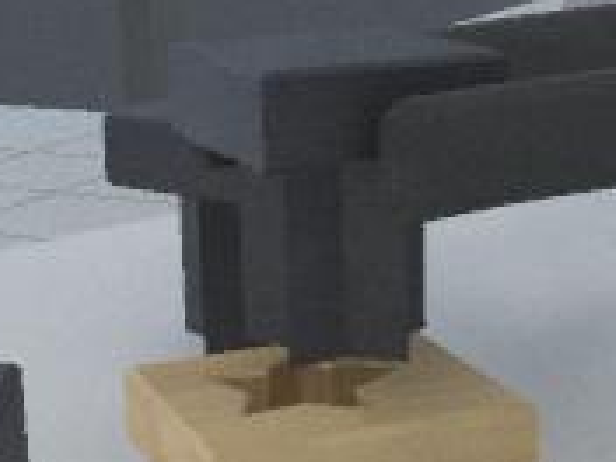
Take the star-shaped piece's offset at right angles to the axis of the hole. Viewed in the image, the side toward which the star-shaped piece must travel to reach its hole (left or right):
Left

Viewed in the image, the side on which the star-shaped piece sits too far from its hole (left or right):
Right
